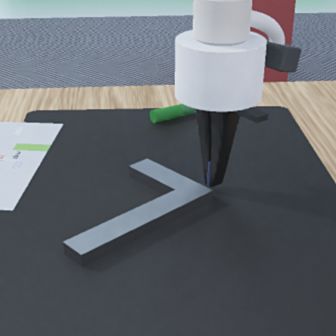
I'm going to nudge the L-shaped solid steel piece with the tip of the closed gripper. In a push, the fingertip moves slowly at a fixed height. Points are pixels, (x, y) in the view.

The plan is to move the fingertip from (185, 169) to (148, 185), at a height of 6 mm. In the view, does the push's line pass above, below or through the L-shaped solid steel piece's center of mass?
Above it

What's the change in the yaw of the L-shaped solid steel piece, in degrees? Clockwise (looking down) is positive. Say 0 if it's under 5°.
-11
